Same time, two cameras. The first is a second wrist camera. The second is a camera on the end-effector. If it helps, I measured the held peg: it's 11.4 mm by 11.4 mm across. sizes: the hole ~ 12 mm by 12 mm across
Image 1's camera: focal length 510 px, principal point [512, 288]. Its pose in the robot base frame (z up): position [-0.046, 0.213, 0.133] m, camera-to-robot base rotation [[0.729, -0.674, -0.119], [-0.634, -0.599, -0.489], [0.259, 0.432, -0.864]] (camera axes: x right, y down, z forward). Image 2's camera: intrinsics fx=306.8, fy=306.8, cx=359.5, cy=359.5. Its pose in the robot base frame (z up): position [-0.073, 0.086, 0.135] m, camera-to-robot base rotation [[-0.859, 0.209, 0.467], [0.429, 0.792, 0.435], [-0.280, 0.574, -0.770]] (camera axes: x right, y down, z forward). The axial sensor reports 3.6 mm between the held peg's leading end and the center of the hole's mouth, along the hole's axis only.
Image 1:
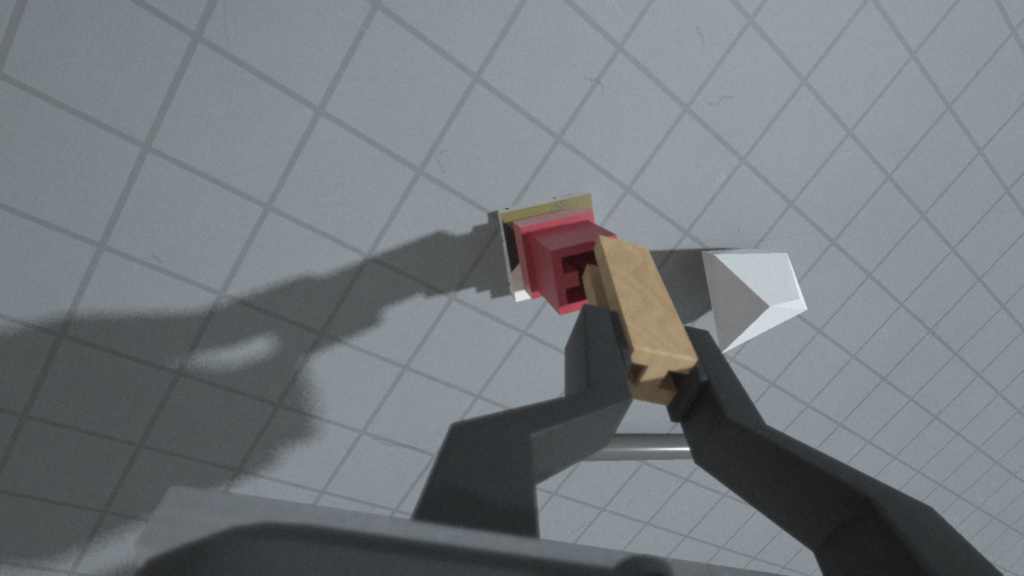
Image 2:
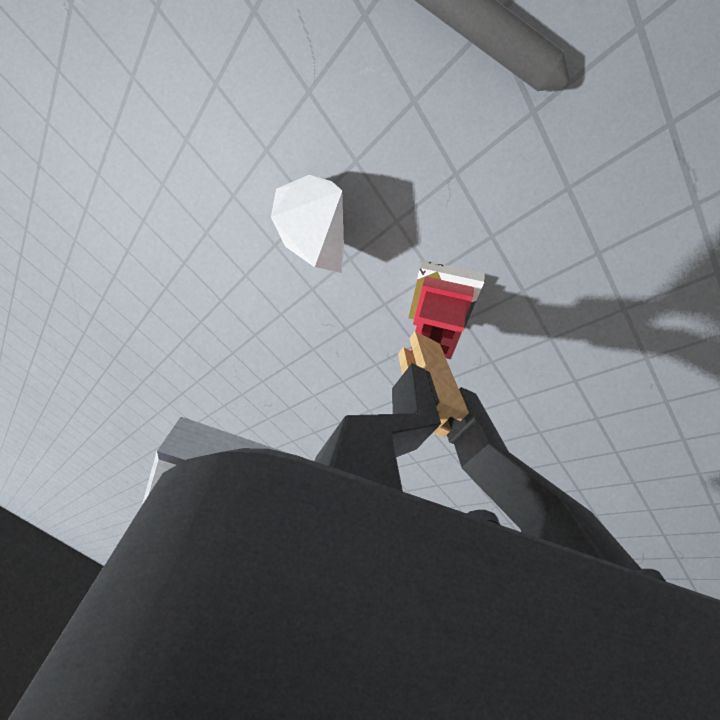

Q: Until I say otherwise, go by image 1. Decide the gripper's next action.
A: Tilt the held peg's tail end 13° right and 15° toward the top of the picture, pivoting on its leading end. Twist it 23° counterclockwise, as seen from its tail end. Move the held peg 4.6 mm left and 4.3 mm toward the bottom of the picture. Then push it straight in.
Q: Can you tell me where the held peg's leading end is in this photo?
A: [613, 261]
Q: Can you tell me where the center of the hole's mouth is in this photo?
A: [588, 275]
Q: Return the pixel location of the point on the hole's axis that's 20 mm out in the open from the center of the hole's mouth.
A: [625, 304]
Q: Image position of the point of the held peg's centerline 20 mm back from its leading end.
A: [630, 312]
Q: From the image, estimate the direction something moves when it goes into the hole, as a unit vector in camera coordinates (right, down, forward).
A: [-0.24, -0.31, 0.92]
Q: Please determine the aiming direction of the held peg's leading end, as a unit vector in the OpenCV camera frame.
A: [0.00, -0.55, 0.83]
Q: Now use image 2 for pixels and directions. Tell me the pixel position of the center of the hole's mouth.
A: [435, 339]
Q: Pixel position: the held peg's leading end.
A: [418, 348]
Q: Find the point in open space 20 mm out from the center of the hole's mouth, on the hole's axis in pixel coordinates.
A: [428, 376]
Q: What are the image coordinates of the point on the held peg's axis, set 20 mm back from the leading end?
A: [428, 379]
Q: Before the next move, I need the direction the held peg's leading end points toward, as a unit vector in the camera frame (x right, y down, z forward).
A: [0.00, -0.55, 0.83]
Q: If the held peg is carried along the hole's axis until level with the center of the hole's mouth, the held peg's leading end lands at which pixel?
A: [420, 342]
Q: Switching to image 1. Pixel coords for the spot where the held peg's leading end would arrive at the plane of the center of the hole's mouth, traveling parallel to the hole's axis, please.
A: [607, 257]
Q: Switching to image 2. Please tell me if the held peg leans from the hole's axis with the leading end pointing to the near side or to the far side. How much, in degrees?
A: 12° to the far side
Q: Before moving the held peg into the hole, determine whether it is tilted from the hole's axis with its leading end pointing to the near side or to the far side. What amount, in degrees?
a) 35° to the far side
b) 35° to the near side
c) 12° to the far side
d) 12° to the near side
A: c
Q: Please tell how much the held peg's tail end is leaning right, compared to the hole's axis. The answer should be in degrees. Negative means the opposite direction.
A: +16
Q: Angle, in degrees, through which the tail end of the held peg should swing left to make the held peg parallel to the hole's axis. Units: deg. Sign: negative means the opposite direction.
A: +16
